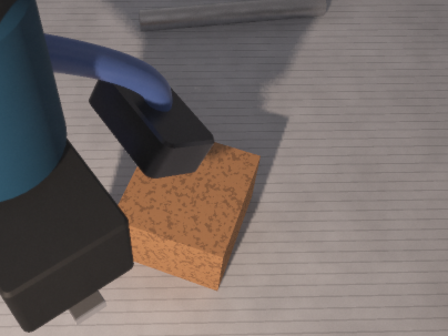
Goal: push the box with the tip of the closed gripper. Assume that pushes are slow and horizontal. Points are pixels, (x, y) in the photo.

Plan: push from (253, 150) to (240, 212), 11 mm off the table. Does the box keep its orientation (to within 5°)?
No

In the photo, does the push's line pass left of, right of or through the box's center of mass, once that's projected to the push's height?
Right of it

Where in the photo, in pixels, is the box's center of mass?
(187, 206)

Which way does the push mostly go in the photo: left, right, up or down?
down
